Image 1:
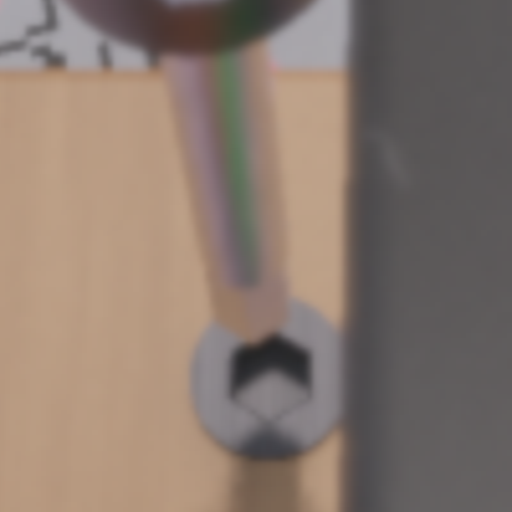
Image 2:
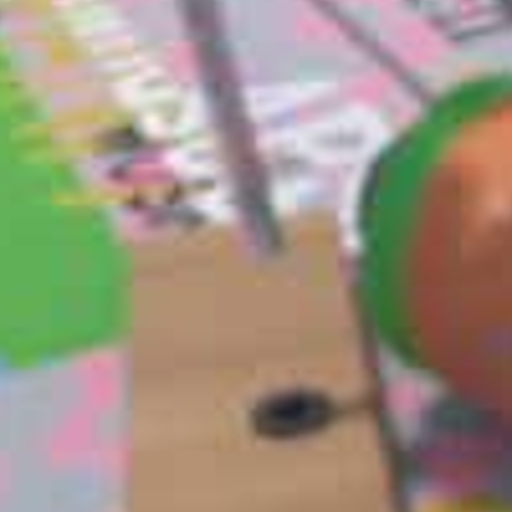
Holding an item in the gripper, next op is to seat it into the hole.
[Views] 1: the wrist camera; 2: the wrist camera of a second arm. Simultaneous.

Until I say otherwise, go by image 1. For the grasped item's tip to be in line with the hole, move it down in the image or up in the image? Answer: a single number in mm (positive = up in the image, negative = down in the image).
-0.2
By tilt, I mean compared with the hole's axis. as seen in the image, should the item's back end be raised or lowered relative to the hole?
it should be lowered.
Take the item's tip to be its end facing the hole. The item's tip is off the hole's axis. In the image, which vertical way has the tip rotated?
Down
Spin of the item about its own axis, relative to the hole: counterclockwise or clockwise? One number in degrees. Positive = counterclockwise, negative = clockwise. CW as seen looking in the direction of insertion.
0.0
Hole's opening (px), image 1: [270, 375]
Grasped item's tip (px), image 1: [253, 302]
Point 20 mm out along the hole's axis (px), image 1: [253, 307]
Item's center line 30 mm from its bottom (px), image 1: [222, 103]
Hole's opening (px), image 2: [291, 409]
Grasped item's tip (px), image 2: [266, 256]
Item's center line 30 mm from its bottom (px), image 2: [203, 17]
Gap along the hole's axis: 20.4 mm
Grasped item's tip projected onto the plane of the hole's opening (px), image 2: [289, 409]
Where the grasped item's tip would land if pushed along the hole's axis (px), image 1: [270, 371]
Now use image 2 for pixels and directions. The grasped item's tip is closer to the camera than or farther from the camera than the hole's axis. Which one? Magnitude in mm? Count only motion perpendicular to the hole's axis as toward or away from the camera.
0.0 mm
